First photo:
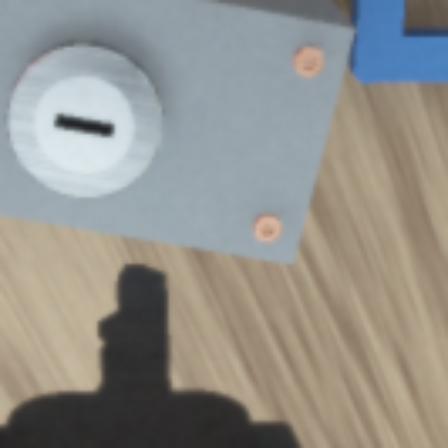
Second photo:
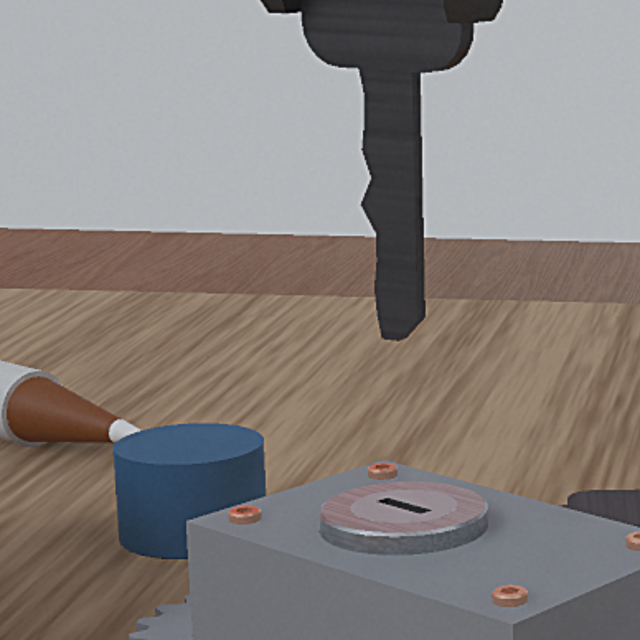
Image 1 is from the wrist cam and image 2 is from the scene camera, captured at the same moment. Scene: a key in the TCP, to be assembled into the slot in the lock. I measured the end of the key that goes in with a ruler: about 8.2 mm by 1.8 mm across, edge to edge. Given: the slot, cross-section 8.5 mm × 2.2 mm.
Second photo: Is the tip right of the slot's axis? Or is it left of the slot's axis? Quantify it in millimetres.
left, 0.7 mm
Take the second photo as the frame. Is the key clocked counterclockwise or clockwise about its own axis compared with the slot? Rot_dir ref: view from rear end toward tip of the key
counterclockwise
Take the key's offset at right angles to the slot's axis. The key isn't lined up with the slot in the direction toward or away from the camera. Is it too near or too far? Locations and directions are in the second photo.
Too near
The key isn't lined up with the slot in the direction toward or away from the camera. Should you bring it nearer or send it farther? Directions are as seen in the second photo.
Farther
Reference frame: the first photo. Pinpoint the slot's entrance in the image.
[84, 125]
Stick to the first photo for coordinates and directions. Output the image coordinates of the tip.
[134, 271]
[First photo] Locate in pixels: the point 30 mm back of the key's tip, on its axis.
[130, 386]
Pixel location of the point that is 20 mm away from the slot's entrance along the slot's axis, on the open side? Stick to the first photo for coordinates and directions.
[76, 169]
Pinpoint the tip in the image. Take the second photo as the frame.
[394, 338]
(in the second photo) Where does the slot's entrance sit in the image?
[404, 506]
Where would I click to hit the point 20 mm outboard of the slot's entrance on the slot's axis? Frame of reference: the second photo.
[400, 362]
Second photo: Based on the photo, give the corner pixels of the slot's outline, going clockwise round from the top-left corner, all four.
[375, 501], [387, 497], [432, 510], [420, 514]
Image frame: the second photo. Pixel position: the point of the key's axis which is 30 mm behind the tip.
[388, 97]
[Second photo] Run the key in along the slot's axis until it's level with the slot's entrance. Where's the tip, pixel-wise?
[399, 539]
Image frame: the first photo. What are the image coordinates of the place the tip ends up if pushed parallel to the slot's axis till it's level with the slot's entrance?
[136, 200]
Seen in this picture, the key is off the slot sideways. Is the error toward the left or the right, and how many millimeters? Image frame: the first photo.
Toward the right, 8.4 mm
